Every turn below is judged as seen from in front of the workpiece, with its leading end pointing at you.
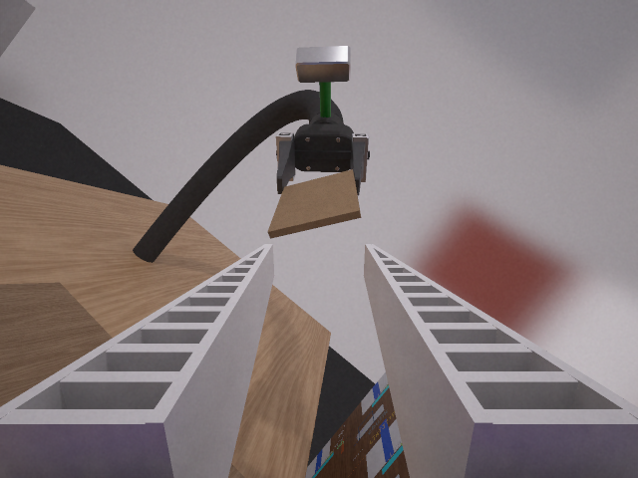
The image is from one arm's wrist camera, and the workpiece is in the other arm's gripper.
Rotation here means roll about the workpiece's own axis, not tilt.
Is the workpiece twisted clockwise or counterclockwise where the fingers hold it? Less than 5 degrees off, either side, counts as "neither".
Counterclockwise
